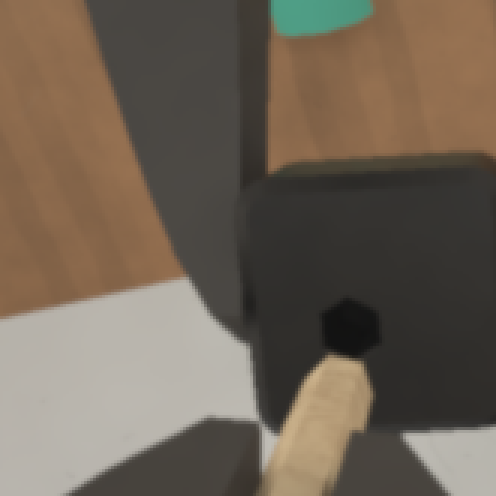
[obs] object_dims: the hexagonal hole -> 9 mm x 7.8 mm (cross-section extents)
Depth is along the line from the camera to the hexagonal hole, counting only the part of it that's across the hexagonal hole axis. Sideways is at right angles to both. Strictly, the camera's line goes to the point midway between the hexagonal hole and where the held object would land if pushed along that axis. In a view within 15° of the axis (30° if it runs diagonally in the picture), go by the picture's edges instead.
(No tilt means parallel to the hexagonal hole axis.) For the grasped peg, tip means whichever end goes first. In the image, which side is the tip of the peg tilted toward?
Left
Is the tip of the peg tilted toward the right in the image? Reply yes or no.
no
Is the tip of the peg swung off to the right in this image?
No.
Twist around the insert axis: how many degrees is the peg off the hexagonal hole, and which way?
12.4°, counterclockwise
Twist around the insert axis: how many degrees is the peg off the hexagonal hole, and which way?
12.4°, counterclockwise
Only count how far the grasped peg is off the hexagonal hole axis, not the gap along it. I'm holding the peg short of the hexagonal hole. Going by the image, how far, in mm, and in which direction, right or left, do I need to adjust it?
2.2 mm, left
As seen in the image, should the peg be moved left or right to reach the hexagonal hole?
Left
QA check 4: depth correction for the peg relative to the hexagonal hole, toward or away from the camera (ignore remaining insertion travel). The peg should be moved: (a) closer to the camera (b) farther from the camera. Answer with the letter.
b
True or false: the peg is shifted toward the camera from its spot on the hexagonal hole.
True
